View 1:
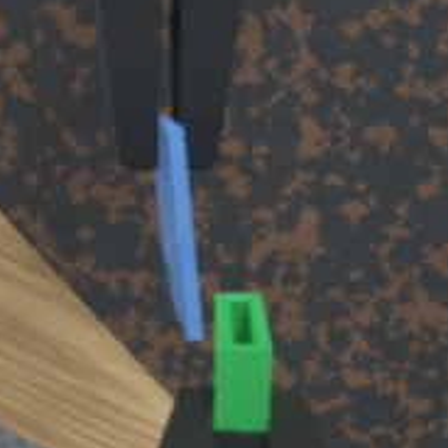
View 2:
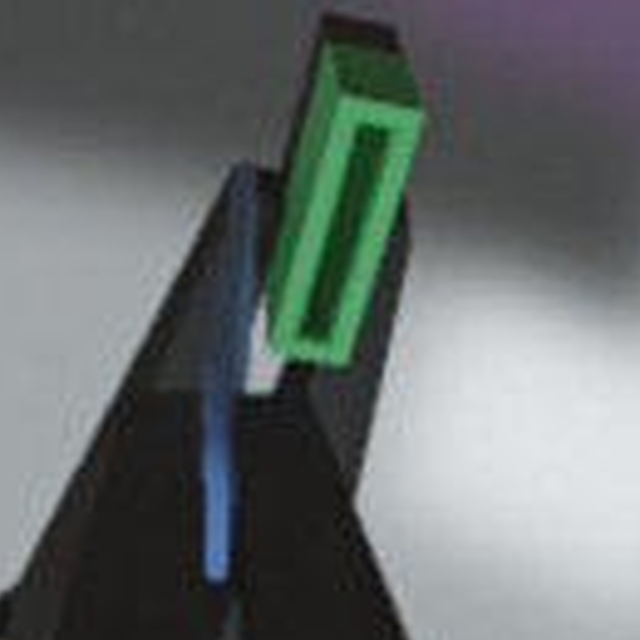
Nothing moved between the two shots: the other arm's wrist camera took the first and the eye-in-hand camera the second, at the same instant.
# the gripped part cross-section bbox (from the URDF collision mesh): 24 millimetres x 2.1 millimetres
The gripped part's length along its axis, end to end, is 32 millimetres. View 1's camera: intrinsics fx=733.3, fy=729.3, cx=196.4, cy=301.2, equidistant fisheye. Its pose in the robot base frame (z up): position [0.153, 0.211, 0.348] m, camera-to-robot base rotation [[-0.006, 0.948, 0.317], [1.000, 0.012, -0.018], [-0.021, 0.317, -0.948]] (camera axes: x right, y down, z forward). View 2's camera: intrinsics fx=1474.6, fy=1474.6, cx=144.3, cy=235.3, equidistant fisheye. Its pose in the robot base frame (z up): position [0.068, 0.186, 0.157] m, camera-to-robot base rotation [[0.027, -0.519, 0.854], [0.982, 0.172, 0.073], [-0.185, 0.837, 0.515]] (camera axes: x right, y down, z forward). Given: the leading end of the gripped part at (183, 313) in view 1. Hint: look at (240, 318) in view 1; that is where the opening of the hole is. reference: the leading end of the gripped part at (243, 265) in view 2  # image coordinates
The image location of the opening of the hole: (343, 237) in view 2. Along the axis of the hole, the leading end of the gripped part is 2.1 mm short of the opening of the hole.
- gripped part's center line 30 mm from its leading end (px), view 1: (165, 132)
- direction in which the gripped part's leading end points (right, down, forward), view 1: [0.09, 0.93, 0.36]
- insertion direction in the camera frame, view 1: [-0.01, 0.96, 0.29]
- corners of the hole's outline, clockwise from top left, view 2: (360, 124), (391, 131), (327, 341), (298, 336)
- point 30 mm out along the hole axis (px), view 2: (376, 415)
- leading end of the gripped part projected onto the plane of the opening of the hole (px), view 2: (242, 255)
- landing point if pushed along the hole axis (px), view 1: (183, 324)

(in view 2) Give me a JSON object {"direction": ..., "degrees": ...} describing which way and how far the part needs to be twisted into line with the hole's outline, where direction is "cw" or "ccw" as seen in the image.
{"direction": "cw", "degrees": 11}

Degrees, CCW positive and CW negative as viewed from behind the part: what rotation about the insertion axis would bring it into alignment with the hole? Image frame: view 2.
-11°

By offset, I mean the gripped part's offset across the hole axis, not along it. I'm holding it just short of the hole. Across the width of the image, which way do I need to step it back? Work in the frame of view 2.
To the right.

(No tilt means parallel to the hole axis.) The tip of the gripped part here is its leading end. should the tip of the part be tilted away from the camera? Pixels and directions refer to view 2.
yes
